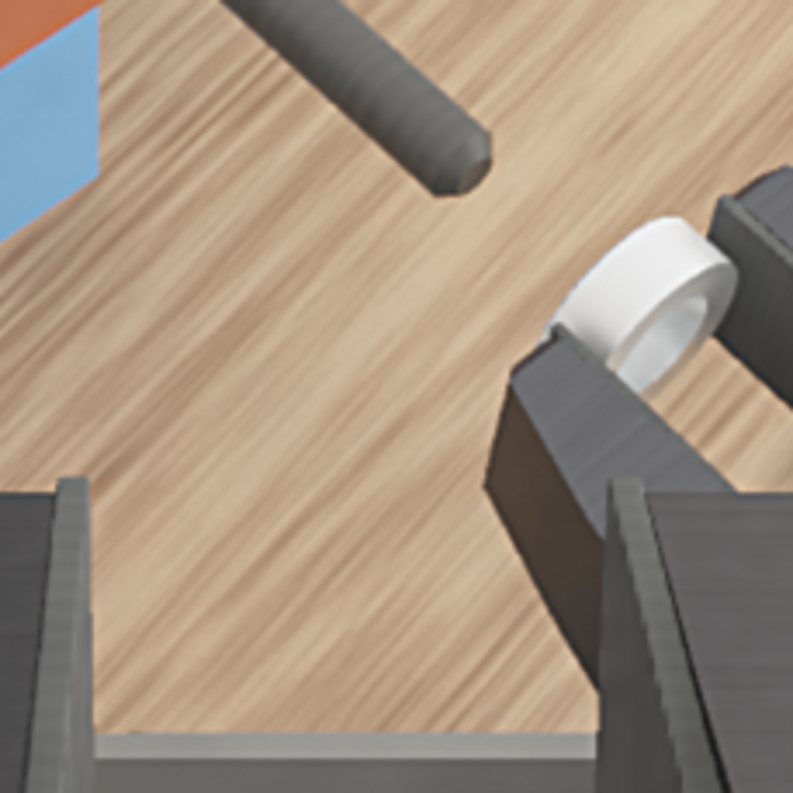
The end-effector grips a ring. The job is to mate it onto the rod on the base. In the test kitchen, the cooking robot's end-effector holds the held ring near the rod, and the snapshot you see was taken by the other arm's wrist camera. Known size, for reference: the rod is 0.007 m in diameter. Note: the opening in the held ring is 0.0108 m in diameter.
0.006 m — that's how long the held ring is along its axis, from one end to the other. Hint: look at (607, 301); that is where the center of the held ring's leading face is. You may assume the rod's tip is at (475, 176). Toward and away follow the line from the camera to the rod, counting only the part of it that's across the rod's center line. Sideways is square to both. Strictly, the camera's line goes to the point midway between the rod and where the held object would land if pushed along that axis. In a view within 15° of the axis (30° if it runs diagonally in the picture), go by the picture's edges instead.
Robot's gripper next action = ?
Shift the ring 9.4 mm toward the camera. Then guide it straight on.
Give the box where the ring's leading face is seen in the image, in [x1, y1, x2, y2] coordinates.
[527, 215, 684, 385]
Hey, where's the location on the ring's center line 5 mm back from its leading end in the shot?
(651, 341)
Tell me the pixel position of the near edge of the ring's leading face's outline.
(580, 277)
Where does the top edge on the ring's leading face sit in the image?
(680, 219)
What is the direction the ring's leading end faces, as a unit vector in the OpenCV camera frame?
[-0.66, -0.60, 0.45]
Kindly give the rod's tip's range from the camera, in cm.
25.4 cm
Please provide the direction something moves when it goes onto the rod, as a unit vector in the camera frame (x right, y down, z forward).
[-0.66, -0.60, 0.45]
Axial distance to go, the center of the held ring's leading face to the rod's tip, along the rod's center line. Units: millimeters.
11.9 mm
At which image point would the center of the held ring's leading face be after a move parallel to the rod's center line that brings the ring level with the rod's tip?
(503, 207)
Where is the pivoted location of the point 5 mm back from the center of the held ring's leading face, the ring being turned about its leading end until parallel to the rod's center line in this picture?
(651, 341)
